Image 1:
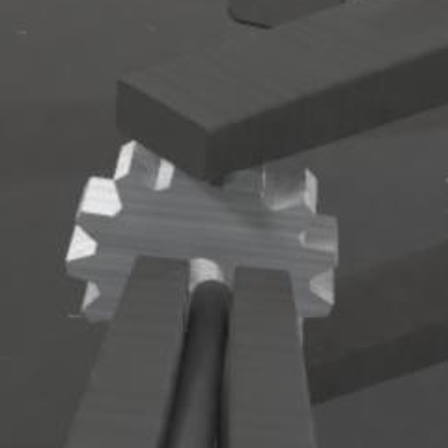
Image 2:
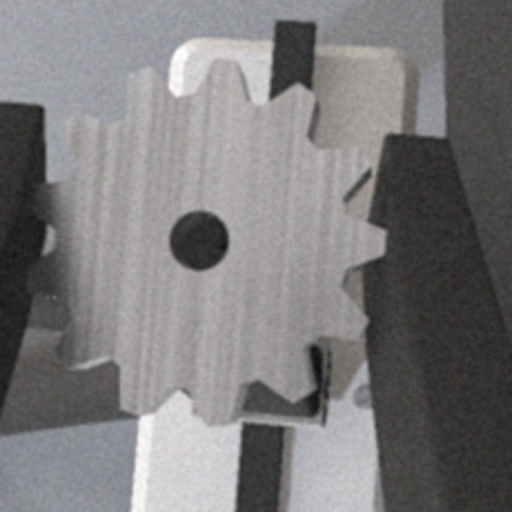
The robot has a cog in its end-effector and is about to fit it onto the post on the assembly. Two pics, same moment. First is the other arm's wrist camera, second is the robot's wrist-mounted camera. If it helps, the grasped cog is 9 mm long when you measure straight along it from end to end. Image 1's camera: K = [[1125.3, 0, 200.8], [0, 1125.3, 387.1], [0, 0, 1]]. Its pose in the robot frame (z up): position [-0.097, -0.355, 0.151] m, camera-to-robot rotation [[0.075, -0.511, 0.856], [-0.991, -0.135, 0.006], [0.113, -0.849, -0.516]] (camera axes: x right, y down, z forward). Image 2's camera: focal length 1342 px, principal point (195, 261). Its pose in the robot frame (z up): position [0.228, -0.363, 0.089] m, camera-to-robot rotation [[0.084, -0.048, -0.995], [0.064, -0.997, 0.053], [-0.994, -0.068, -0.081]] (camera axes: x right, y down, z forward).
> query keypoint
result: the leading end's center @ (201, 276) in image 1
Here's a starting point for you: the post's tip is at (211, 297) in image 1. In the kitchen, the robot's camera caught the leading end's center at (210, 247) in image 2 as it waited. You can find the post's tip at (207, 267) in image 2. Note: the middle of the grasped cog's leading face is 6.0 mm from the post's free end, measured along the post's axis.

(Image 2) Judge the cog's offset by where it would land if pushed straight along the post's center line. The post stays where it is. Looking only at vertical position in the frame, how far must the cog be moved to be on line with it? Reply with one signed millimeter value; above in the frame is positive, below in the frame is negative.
-2.2 mm
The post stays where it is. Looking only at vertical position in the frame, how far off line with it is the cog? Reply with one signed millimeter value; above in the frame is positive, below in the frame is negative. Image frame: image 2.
+2.2 mm
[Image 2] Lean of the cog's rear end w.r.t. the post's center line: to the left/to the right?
left
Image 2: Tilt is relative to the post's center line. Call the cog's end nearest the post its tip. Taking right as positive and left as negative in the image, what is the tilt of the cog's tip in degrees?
9°
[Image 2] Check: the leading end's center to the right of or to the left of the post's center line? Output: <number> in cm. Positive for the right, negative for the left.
0.03
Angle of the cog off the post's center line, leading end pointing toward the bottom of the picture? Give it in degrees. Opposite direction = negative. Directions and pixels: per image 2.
1
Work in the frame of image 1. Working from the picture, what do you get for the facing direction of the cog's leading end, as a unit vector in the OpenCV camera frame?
[-0.09, 0.70, -0.71]
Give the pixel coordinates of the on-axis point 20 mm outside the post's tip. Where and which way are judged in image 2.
(208, 258)
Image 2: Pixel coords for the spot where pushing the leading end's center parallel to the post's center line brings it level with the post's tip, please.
(209, 250)
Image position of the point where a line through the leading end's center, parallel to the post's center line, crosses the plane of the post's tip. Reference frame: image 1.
(197, 296)
